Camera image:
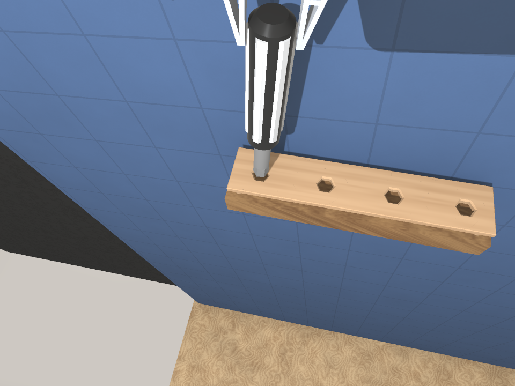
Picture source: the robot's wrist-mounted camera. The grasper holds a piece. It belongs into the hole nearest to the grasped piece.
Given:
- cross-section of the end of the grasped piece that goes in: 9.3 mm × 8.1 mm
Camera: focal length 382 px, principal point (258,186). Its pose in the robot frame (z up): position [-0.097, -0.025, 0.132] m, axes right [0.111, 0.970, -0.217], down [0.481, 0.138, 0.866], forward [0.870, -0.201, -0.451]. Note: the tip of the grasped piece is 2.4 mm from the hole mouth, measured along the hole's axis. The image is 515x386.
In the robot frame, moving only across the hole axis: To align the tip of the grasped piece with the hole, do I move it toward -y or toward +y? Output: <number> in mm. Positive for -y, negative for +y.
0.0
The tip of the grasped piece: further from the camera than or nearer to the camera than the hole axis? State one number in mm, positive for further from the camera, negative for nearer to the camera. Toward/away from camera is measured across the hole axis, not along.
0.1
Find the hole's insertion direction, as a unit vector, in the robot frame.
[1.00, -0.06, 0.00]
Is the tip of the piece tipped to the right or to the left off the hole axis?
left
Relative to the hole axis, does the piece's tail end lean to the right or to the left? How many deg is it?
5° right
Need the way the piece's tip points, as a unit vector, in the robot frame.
[0.99, -0.15, 0.00]
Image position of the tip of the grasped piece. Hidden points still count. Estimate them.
(260,171)
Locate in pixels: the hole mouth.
(260,173)
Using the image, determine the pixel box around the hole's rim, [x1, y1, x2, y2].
[253, 167, 268, 180]
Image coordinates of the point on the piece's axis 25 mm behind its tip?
(262,149)
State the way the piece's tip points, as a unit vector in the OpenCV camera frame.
[-0.03, 0.46, 0.89]
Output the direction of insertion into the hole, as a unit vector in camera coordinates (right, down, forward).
[0.05, 0.47, 0.88]
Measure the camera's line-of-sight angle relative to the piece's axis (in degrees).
30
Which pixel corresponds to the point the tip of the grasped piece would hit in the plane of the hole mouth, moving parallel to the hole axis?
(260,173)
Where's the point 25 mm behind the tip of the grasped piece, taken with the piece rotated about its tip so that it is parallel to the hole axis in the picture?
(258,148)
